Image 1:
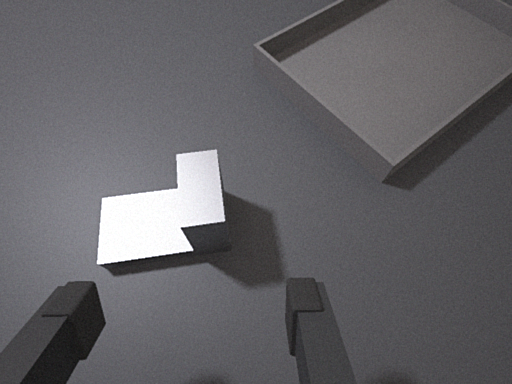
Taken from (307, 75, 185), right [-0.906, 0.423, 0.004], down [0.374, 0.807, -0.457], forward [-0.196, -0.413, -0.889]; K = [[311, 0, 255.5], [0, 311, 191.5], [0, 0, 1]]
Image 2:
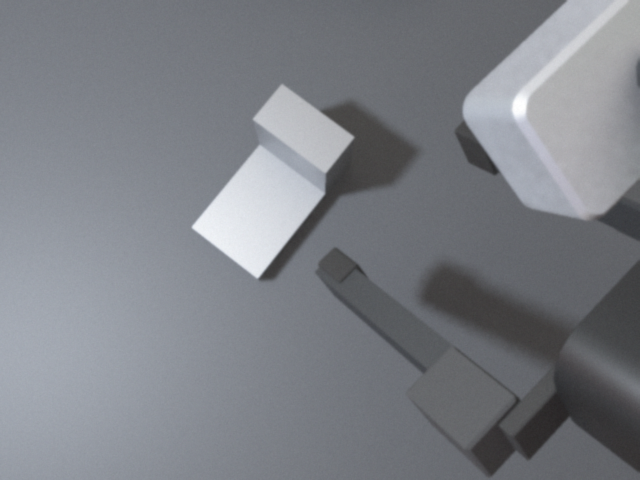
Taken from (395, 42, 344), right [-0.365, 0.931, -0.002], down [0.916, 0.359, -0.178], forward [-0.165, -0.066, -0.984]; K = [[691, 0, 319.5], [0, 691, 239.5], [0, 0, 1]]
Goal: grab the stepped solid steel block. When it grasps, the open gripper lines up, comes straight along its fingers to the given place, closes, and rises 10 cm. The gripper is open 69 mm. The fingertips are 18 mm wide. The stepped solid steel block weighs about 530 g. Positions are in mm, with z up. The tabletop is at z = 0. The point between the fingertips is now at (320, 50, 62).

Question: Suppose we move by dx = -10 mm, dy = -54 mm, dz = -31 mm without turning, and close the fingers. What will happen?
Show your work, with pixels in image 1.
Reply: Open fingertips: (123, 207) and (250, 205)
Their height above the table: 32 mm
Way in: clear.
The fingers overlap it by 25 mm from their tips.
Width at the pads: 21 mm
Once gripped, the pads press on it head-on.
Weight: about 530 g
Center of mass: (183, 214)
The pads can hold that.
Answer: It's held firmly, and lifts cleanly.
